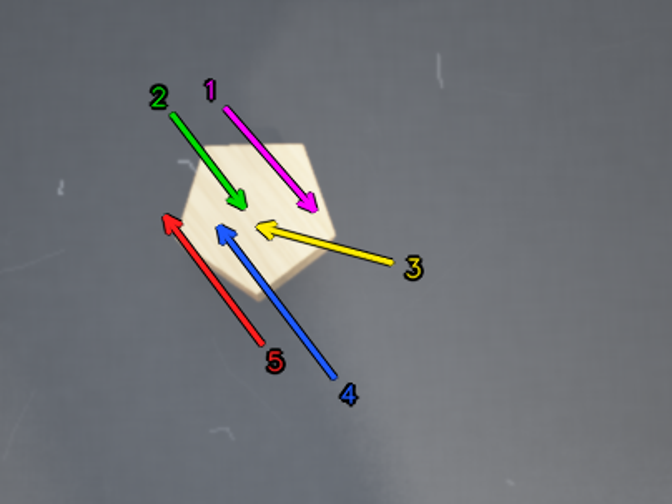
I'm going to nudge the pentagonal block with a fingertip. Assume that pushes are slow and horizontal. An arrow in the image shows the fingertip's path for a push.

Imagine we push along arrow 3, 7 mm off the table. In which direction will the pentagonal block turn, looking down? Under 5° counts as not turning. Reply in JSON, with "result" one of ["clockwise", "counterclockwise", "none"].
{"result": "none"}
